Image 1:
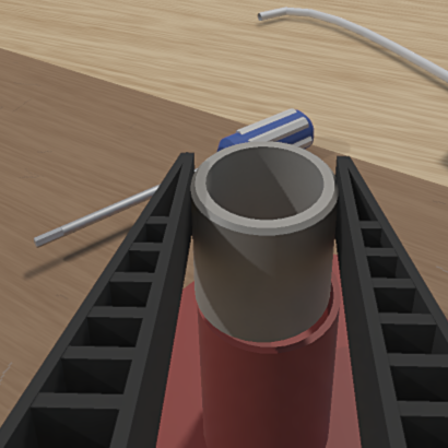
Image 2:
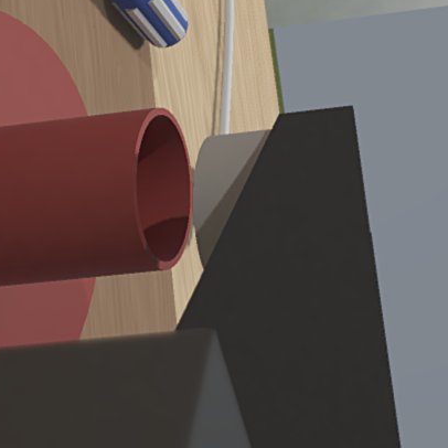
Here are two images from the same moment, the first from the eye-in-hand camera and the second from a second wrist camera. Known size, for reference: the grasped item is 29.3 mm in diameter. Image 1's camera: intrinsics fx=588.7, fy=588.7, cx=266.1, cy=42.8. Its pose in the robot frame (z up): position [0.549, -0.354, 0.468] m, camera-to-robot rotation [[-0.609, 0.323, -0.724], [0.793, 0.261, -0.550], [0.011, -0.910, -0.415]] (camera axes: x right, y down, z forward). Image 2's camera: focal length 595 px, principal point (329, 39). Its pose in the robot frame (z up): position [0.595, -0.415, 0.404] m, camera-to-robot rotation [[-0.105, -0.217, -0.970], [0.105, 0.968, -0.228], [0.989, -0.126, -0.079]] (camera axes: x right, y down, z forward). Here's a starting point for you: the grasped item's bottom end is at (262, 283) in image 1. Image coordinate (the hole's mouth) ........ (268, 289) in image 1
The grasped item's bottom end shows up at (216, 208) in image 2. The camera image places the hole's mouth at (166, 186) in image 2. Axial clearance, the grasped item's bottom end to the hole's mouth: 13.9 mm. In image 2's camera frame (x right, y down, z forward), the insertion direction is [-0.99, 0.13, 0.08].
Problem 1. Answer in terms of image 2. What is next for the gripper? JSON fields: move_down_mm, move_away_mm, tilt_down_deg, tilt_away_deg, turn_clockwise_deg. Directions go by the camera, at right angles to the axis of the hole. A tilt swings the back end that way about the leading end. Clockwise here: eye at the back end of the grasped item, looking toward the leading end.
{"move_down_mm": -5.8, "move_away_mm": 9.9, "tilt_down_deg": 0, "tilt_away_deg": -1, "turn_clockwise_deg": 0}
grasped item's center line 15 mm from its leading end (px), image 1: (263, 229)
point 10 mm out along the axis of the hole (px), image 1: (269, 258)
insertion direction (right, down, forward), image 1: [-0.01, 0.91, 0.42]
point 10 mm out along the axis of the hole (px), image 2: (210, 181)
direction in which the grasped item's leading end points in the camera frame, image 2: [-0.99, 0.12, 0.07]
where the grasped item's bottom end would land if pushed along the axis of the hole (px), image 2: (149, 215)
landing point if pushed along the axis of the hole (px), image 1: (262, 329)
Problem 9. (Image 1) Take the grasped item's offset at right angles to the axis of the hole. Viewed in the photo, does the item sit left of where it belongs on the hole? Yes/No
Yes
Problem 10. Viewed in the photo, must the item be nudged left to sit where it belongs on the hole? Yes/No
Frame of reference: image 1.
No
